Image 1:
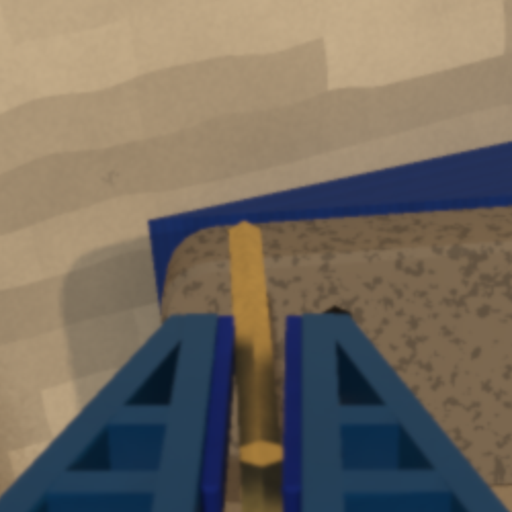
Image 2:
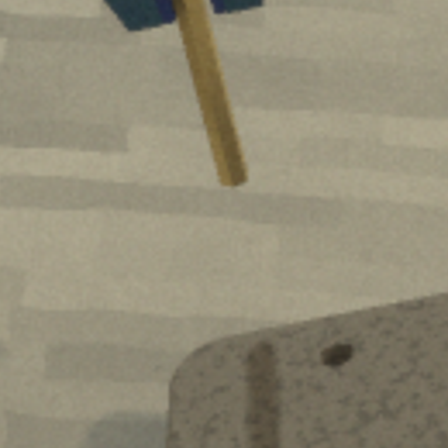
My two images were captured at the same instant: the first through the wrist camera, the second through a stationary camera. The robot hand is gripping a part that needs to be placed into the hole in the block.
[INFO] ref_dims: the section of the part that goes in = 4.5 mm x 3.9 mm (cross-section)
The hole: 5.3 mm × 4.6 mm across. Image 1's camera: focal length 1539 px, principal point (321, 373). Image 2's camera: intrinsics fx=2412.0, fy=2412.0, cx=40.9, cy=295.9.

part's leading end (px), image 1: (244, 236)
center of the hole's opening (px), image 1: (335, 322)
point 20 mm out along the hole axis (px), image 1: (338, 392)
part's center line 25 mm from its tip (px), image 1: (251, 328)
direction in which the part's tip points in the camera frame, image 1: [-0.07, -0.48, 0.87]
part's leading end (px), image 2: (234, 180)
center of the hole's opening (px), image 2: (336, 355)
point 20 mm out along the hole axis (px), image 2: (300, 243)
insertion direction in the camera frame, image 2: [0.31, 0.76, 0.57]
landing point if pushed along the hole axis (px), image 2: (266, 274)
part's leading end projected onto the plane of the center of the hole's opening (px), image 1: (248, 183)
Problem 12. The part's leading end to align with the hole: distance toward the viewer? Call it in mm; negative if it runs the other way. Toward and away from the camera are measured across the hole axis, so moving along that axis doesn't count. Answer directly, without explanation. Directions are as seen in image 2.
23.2
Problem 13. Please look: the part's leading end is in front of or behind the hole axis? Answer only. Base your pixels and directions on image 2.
behind
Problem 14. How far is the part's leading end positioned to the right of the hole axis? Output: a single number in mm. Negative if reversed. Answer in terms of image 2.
-5.8
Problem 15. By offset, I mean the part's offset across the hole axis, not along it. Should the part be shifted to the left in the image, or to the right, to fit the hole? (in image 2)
It should be shifted to the right.
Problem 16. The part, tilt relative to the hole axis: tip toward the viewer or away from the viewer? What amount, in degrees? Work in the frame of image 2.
0.8° away
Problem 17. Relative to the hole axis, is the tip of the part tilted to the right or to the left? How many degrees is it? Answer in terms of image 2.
3.4° left
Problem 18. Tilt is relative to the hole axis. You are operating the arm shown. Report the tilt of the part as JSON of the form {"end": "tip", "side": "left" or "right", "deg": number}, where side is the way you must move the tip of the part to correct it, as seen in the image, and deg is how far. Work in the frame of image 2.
{"end": "tip", "side": "right", "deg": 3.4}
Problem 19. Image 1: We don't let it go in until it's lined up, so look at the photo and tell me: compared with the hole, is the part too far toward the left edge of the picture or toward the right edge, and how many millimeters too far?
Toward the left edge, 12.1 mm
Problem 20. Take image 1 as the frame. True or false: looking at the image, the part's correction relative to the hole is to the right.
True
